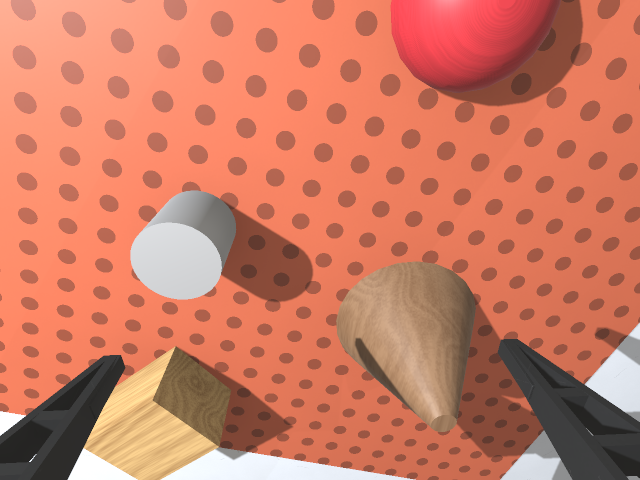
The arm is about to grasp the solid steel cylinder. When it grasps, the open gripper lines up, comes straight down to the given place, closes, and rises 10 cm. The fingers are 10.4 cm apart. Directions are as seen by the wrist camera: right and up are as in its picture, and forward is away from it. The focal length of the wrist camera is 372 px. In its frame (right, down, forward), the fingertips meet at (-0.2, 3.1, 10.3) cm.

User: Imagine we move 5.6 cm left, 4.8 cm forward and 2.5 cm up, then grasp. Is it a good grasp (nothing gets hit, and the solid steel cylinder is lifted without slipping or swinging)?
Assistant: Yes.

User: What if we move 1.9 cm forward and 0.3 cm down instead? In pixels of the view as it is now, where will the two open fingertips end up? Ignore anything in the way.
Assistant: (154, 349) and (471, 337)

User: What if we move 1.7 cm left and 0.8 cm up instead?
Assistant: (61, 333) and (438, 319)
